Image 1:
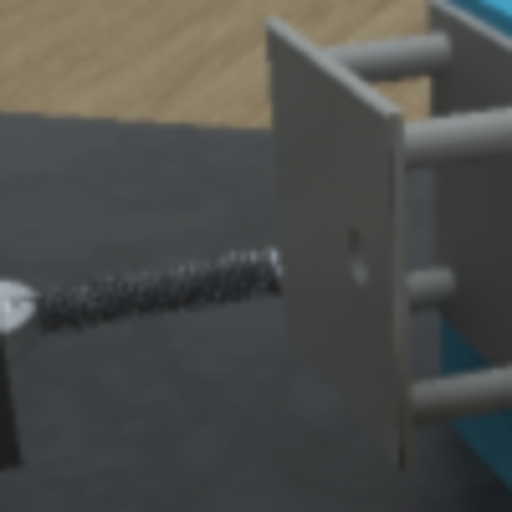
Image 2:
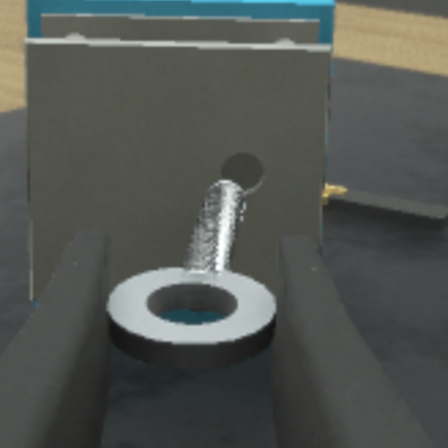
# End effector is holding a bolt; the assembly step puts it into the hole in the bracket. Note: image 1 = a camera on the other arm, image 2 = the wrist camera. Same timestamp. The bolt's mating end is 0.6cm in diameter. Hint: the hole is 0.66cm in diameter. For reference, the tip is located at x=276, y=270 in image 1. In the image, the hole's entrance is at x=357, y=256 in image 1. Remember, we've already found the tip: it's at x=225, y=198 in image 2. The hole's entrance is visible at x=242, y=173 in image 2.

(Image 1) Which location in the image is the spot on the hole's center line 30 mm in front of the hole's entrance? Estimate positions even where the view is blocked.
x=102, y=296
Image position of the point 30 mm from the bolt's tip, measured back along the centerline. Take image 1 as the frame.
x=18, y=318
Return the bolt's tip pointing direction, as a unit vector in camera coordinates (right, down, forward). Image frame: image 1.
[0.97, -0.21, 0.14]
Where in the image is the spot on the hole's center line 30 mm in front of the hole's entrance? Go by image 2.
x=249, y=240
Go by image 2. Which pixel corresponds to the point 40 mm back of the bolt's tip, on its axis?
x=188, y=326
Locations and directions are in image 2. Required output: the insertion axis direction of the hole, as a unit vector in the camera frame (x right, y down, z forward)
[-0.01, -0.35, 0.94]
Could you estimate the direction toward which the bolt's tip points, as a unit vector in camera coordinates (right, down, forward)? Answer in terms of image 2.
[0.11, -0.41, 0.90]
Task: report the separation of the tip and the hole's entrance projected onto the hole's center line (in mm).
9 mm
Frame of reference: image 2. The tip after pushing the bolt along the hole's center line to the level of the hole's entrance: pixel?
x=224, y=180
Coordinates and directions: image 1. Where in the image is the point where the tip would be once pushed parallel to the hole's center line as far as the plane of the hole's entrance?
x=350, y=259
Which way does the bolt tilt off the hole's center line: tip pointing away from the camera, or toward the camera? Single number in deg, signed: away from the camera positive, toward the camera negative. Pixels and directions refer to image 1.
-8
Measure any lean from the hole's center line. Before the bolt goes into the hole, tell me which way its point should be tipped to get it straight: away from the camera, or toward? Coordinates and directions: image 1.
Away
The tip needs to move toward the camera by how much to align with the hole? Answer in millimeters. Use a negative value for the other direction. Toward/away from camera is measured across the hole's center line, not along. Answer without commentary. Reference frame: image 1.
3
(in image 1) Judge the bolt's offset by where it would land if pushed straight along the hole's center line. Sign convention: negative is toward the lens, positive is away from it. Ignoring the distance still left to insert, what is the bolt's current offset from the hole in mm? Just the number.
3
